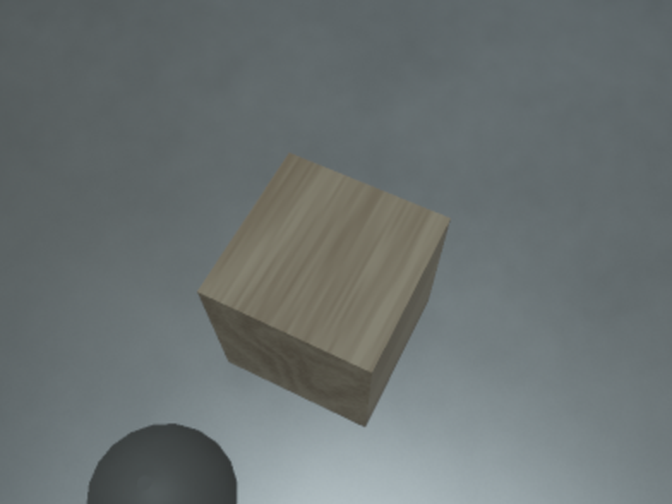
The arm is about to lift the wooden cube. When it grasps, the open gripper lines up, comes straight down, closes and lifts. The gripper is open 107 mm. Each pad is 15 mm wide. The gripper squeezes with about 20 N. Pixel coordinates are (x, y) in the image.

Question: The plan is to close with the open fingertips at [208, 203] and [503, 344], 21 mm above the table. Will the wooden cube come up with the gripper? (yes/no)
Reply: yes
